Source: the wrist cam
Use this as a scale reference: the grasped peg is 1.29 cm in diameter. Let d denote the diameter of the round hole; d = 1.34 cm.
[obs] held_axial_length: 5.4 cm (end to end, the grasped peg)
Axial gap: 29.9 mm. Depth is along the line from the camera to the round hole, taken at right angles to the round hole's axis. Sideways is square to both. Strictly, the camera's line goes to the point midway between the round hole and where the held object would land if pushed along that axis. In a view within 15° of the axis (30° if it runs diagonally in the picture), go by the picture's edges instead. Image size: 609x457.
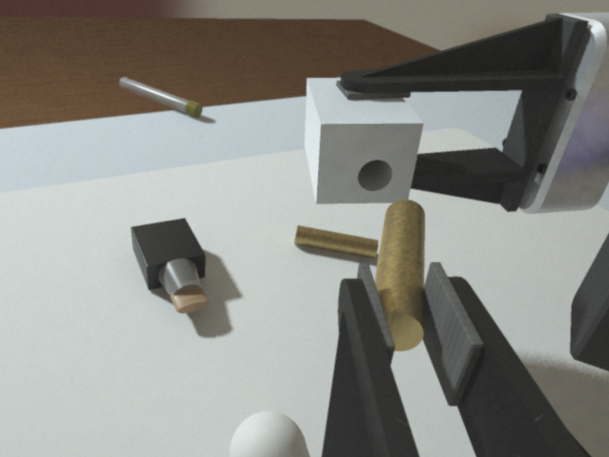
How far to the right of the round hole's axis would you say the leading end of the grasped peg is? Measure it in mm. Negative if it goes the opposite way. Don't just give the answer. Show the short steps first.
Tip at (404, 216), round hole at (375, 175)
Gap along the axis ≈ 29.9 mm
Pushed straight in, it lands at (384, 175)
Its miss has a component of 8.8 px to the right
Scale that way ≈ 2.68 px/mm
Offset = 8.8 / 2.68 = 3.3 mm
So: 3.3
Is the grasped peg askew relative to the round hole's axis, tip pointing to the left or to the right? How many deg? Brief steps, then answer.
Tip at (404, 216)
50 mm back along its center line: (395, 319)
If it were straight, that would be at (459, 326)
The difference has a component of 53.9 px to the left
At about 4.26 px/mm, that's 53.9 / 4.26 = 12.7 mm
Its rear end leans asin(12.7 / 50) = 15° that way, so its tip points to the right
So: right, 15°
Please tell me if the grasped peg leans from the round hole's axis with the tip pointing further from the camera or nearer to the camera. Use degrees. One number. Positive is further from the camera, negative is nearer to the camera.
10
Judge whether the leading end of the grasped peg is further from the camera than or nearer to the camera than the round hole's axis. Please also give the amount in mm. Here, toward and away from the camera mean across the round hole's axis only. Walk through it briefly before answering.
Tip at (404, 216), round hole at (375, 175)
Gap along the axis ≈ 29.9 mm
Pushed straight in, it lands at (384, 175)
Its miss has a component of 4.2 px further from the camera
Scale that way ≈ 2.24 px/mm
Offset = 4.2 / 2.24 = 1.9 mm
So: further, 1.9 mm
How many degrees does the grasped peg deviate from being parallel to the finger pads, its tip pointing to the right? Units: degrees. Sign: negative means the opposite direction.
17
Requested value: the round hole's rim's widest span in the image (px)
36 px
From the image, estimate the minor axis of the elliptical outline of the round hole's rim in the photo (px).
30 px
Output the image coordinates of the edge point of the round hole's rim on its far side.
(381, 189)
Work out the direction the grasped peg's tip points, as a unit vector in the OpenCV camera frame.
[0.26, -0.56, 0.78]
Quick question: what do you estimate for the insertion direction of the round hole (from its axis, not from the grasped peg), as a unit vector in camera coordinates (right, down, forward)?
[-0.04, -0.60, 0.80]
